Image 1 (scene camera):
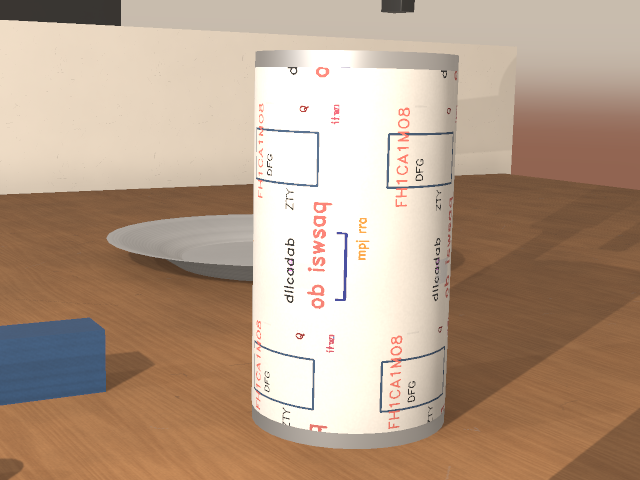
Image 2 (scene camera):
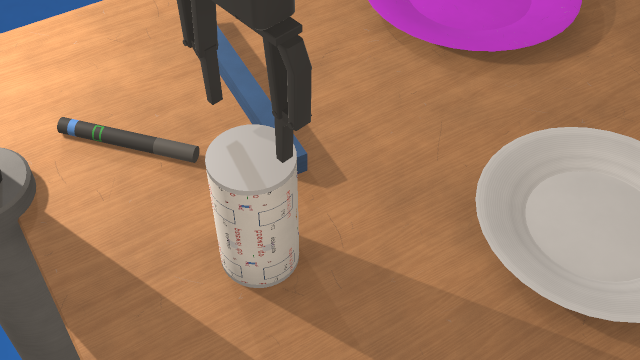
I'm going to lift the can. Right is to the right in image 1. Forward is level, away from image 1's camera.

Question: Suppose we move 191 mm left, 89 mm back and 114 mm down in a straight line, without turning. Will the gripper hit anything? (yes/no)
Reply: yes
